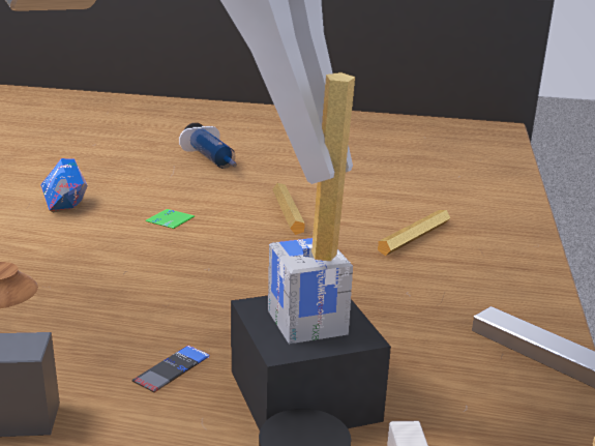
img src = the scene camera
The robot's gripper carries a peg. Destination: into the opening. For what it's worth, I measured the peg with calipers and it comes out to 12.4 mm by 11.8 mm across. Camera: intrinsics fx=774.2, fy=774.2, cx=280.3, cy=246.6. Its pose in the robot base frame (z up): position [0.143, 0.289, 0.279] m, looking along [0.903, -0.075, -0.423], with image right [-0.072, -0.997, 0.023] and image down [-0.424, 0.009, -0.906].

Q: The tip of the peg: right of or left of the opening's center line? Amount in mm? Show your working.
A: Leading end at [323, 255], opening at [315, 252]
Gap along the axis ≈ 6.1 mm
Pushed straight in, it lands at [323, 266]
Its miss has a component of 8.8 px right
Scale that way ≈ 2.04 px/mm
Offset = 8.8 / 2.04 = 4.3 mm
Final answer: Right, 4.3 mm
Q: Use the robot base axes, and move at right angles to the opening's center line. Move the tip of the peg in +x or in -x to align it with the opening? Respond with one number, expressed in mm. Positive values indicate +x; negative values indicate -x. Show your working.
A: Move right ≈ -4.3 mm, along [-0.14, -0.99, 0.00]
Move away from the camera ≈ 14.8 mm, along [0.99, -0.14, 0.00]
x: -4.3 × -0.14 + 14.8 × 0.99 = 15.3 mm
Final answer: 15.3
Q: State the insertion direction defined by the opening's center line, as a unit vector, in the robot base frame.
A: [0.00, 0.00, -1.00]
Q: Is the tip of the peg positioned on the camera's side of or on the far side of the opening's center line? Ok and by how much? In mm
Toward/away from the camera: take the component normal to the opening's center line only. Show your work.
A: Leading end at [323, 255], opening at [315, 252]
Gap along the axis ≈ 6.1 mm
Pushed straight in, it lands at [323, 266]
Its miss has a component of 13.1 px towards the camera
Scale that way ≈ 0.89 px/mm
Offset = 13.1 / 0.89 = 14.7 mm
Final answer: Camera's side, 14.7 mm
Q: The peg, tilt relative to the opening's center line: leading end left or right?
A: Left
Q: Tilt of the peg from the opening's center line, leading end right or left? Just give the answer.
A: Left
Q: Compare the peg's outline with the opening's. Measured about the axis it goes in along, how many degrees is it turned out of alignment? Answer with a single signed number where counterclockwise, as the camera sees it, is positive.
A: +10 degrees
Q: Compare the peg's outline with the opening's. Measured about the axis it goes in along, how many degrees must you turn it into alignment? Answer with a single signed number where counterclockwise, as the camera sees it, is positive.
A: -10 degrees
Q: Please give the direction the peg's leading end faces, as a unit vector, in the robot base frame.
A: [0.07, 0.02, -1.00]
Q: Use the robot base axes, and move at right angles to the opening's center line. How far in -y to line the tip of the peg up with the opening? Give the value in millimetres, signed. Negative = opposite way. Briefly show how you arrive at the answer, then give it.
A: Move right ≈ -4.3 mm, along [-0.14, -0.99, 0.00]
Move away from the camera ≈ 14.8 mm, along [0.99, -0.14, 0.00]
y: -4.3 × -0.99 + 14.8 × -0.14 = 2.2 mm
Final answer: -2.2
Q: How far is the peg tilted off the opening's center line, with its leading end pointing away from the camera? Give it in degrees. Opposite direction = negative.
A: 4
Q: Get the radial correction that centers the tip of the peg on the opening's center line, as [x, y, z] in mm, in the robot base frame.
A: [15.3, 2.3, 0.0]
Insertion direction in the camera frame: [-0.02, 0.91, 0.42]
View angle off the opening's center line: 65°
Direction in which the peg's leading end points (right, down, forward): [-0.05, 0.87, 0.49]
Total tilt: 4°
